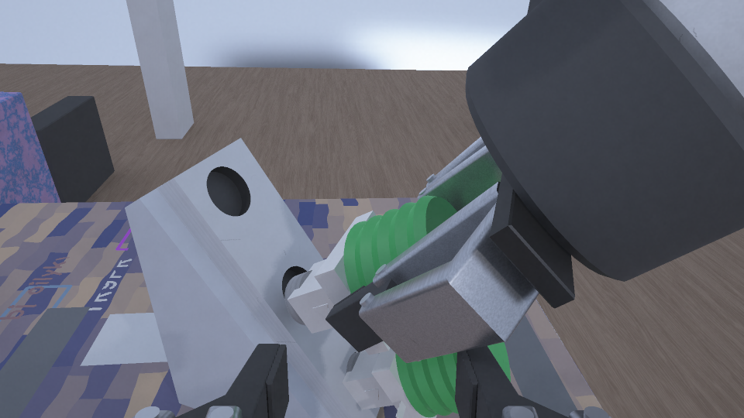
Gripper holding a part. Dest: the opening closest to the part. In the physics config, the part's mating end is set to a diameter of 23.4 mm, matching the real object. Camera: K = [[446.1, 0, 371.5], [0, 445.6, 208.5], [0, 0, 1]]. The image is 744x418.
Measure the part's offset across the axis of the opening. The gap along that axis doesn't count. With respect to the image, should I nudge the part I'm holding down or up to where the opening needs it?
up
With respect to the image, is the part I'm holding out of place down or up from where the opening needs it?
down
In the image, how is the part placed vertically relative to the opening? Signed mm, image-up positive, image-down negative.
-5.0 mm
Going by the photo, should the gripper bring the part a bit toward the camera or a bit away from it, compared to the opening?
A bit away from the camera, 9.7 mm.
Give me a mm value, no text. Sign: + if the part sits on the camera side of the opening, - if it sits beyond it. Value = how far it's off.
9.7
